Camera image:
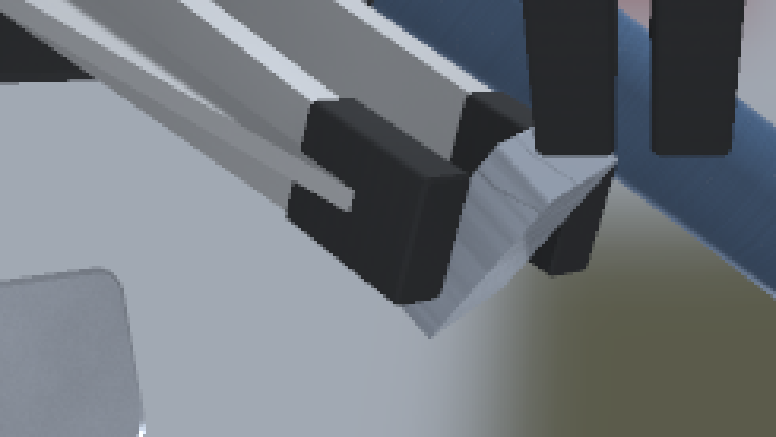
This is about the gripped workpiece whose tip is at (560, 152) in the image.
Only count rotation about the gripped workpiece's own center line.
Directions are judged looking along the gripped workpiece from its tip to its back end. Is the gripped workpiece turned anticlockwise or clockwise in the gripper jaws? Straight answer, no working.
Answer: Anticlockwise
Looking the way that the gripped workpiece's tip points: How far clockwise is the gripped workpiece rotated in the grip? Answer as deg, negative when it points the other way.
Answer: 18
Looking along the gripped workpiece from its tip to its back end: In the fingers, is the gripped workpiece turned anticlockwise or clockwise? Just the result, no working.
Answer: Anticlockwise
